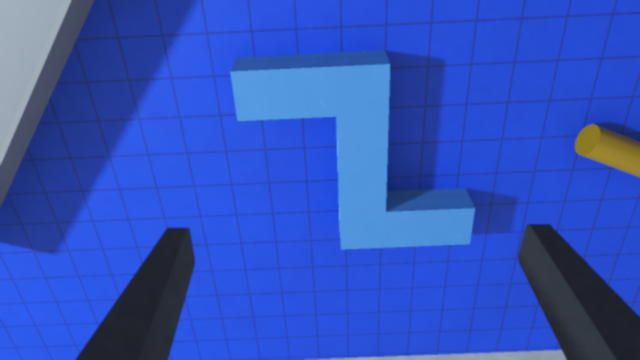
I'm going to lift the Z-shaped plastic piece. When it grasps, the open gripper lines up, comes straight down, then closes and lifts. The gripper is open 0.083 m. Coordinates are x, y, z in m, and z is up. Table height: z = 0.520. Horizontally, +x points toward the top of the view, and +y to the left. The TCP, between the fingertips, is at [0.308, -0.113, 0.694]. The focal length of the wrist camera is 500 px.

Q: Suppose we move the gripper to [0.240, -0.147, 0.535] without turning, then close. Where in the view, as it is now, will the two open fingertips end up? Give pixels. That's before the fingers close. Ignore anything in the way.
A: [320, 162] and [460, 161]

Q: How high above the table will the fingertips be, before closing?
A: 0.015 m

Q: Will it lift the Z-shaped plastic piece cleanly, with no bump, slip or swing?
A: Yes

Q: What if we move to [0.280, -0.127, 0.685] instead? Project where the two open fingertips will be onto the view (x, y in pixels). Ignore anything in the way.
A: [260, 296] and [540, 293]
